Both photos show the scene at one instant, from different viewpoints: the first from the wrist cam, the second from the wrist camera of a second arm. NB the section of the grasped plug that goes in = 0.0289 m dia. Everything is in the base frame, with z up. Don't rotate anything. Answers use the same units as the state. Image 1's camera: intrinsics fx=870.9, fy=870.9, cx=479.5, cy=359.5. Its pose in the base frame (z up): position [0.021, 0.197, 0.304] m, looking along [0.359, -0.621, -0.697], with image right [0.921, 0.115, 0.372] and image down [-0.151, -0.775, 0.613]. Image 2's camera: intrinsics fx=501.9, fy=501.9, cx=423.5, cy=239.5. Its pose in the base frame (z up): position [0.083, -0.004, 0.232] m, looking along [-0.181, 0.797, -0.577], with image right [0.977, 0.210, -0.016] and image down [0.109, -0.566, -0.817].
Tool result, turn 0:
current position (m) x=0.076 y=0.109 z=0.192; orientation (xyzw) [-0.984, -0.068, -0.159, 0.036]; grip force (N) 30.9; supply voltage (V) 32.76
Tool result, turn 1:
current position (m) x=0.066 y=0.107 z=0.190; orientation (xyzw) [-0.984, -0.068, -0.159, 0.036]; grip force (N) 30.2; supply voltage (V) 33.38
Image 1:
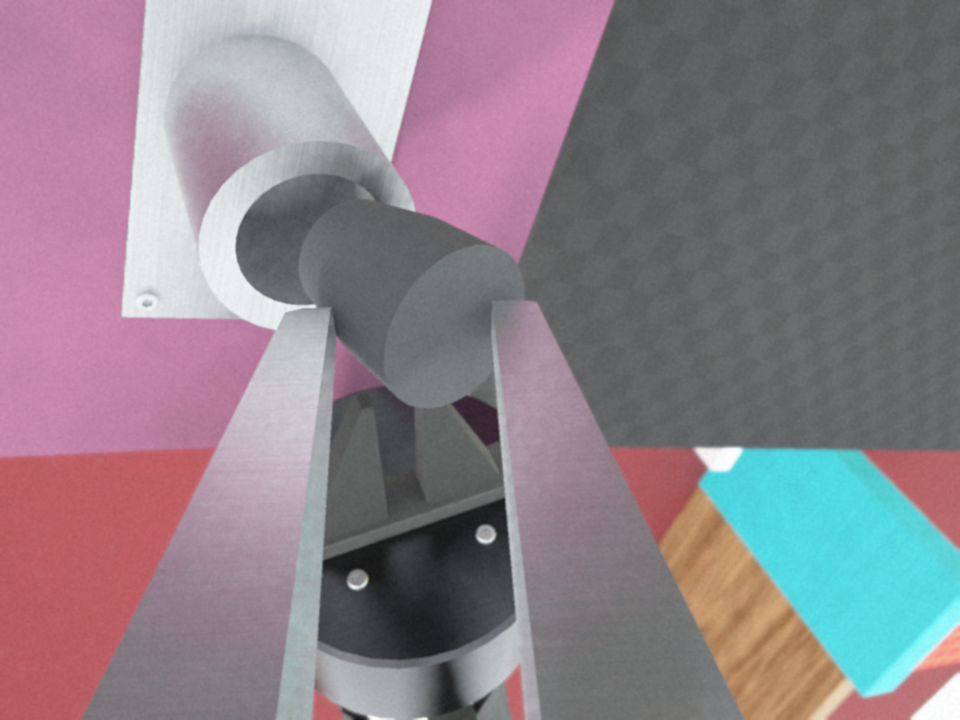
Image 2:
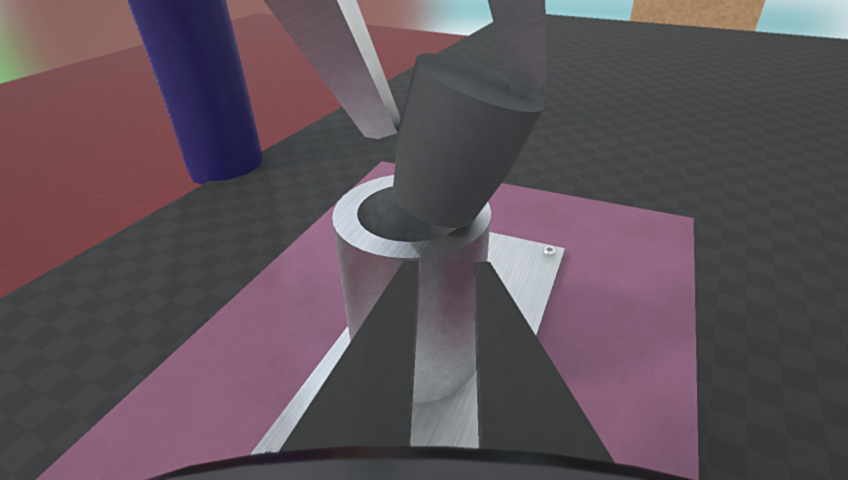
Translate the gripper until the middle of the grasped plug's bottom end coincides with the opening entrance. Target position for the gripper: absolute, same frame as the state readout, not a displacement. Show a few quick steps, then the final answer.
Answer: Now at x=0.066 y=0.107 z=0.190
Move by x=-0.006 y=0.001 z=-0.004
x: 0.066 - 0.006 = 0.060
y: 0.107 + 0.001 = 0.108
z: 0.190 - 0.004 = 0.186
=> x=0.060 y=0.108 z=0.186

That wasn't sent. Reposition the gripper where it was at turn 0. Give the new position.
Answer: x=0.076 y=0.109 z=0.192
